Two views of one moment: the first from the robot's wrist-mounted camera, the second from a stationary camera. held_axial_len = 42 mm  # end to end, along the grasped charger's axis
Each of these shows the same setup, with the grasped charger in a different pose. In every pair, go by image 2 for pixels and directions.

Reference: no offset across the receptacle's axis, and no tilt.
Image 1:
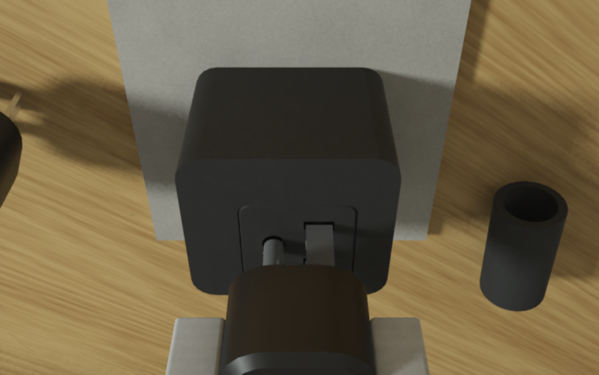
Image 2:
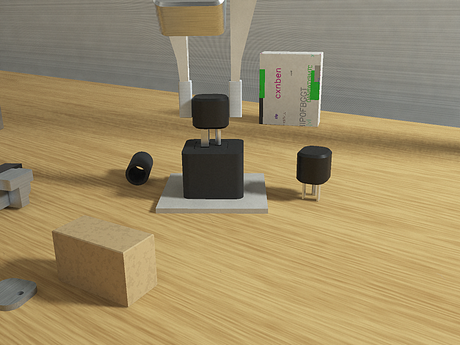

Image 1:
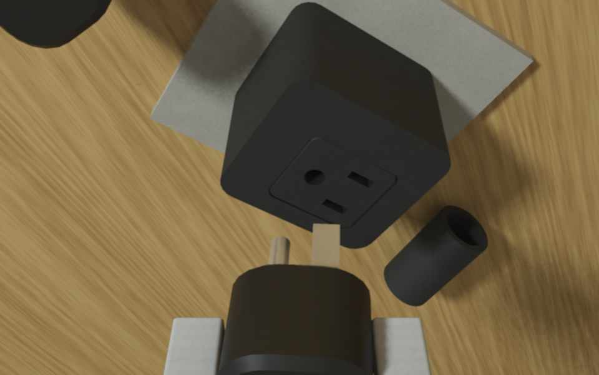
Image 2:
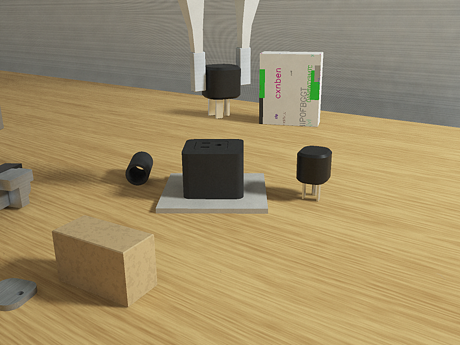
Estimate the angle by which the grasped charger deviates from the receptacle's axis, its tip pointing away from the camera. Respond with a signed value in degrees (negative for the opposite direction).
0

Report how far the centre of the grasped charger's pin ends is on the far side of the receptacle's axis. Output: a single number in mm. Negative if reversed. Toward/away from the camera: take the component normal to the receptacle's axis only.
-1
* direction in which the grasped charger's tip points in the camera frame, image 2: [-0.02, 0.94, 0.33]

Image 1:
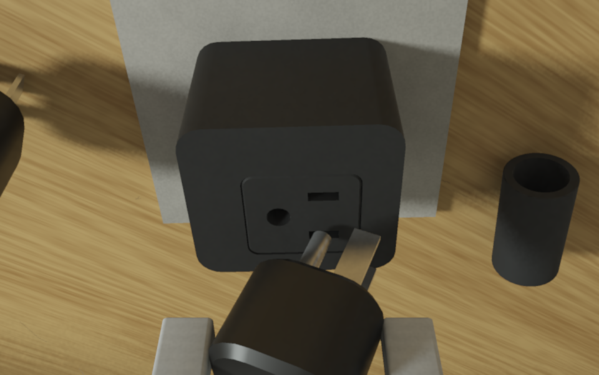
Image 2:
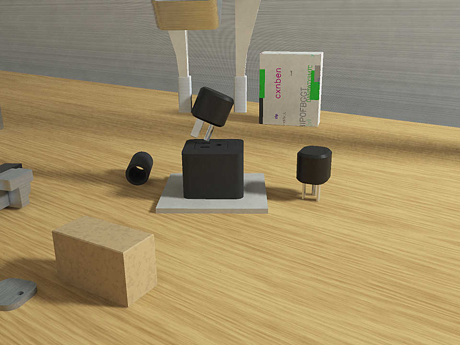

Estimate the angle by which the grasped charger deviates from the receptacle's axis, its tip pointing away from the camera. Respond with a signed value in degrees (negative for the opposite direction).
-4

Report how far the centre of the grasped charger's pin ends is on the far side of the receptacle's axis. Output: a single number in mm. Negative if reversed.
5
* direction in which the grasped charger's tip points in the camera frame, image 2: [-0.39, 0.89, 0.22]

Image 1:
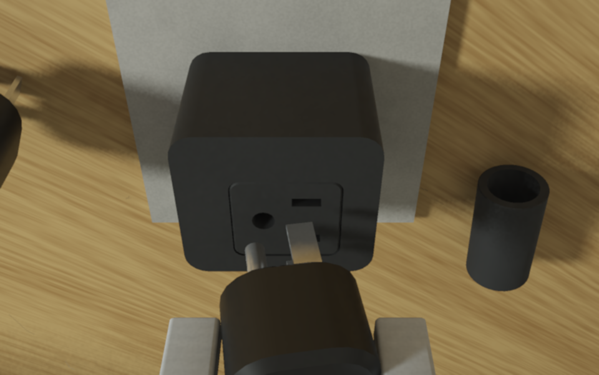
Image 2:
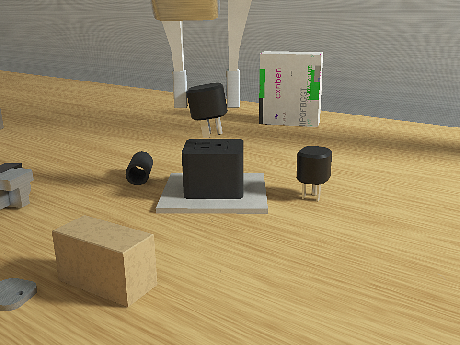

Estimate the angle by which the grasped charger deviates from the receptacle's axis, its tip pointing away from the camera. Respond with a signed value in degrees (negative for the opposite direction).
-1

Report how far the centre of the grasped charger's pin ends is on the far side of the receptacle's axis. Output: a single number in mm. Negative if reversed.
0
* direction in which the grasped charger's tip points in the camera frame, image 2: [0.17, 0.93, 0.31]

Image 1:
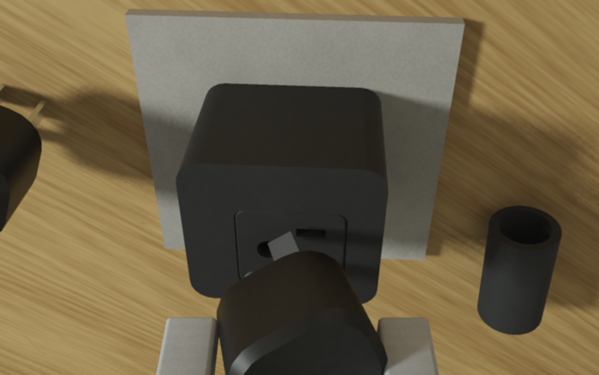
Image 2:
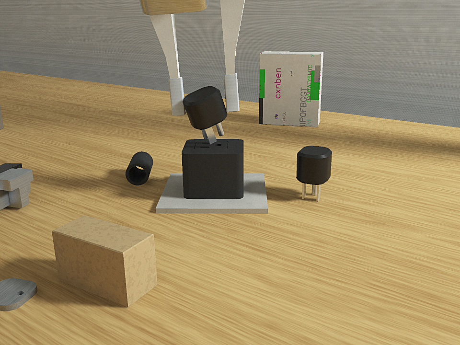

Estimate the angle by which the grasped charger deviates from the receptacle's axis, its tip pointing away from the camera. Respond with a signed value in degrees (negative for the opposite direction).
12

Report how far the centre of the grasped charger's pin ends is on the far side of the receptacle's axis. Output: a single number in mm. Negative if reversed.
0
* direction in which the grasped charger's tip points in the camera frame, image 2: [0.29, 0.82, 0.50]
